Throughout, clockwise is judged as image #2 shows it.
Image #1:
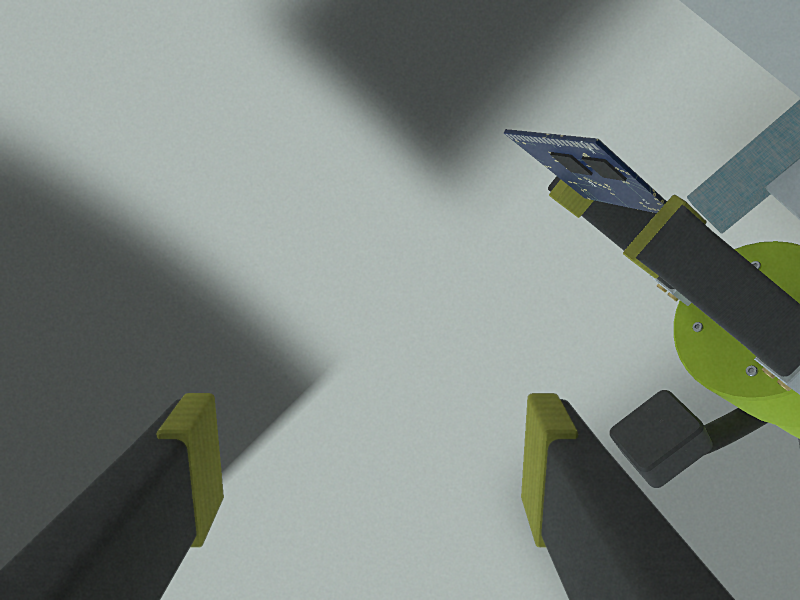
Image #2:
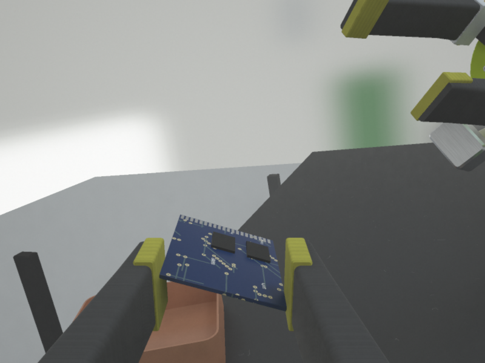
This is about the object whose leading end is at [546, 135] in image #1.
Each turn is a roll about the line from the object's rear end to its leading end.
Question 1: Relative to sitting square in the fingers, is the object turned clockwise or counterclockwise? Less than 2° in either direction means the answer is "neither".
Clockwise
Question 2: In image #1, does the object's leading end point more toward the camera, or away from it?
Toward
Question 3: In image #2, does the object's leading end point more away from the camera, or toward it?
Away
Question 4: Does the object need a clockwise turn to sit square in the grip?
No
